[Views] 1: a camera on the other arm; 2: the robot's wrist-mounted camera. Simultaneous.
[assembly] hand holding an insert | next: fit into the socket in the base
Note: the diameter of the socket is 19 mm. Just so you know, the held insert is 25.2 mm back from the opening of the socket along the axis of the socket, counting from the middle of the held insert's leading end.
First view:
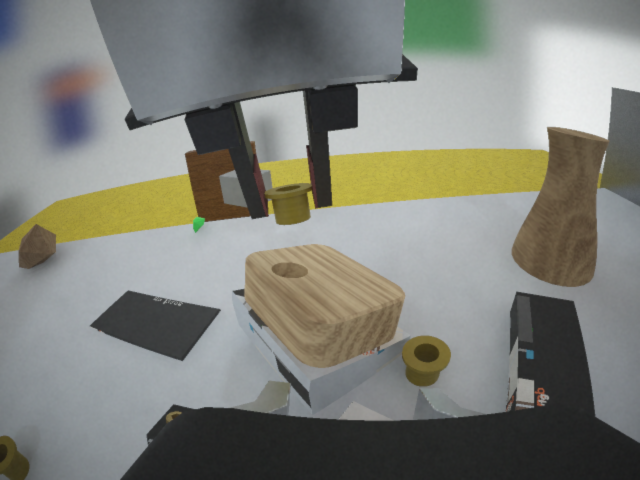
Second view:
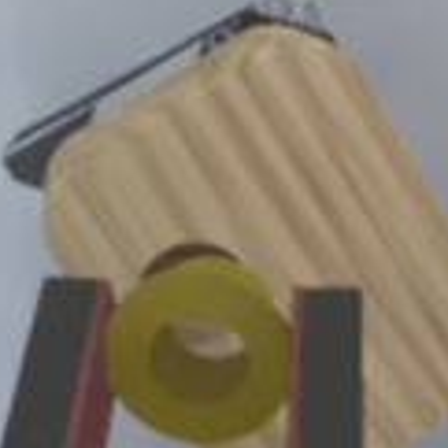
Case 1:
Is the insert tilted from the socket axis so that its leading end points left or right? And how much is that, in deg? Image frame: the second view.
14° right

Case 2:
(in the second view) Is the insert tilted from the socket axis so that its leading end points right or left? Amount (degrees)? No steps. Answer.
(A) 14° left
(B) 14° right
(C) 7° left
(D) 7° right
B

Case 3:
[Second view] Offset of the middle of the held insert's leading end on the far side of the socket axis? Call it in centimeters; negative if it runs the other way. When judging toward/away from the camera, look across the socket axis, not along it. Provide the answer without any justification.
-0.60

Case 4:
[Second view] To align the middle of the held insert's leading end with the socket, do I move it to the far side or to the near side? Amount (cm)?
0.60 cm to the far side

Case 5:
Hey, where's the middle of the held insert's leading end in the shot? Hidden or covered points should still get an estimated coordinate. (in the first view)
[293, 219]

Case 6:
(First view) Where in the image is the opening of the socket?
[289, 269]

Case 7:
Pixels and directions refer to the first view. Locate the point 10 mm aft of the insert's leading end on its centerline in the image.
[290, 200]

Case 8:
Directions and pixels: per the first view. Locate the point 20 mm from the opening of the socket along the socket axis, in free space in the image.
[293, 233]

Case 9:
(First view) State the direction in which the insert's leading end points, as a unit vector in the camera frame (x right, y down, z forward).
[0.14, 0.93, 0.34]

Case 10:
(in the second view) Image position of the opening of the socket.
[194, 295]

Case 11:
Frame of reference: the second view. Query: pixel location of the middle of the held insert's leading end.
[212, 316]

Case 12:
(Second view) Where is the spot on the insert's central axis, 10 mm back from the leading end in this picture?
[203, 343]

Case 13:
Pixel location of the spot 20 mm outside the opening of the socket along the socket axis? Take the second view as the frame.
[211, 341]

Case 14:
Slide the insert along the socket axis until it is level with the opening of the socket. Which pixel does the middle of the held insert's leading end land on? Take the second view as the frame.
[191, 260]

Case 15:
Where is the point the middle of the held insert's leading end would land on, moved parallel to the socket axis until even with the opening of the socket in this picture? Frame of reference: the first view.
[289, 264]
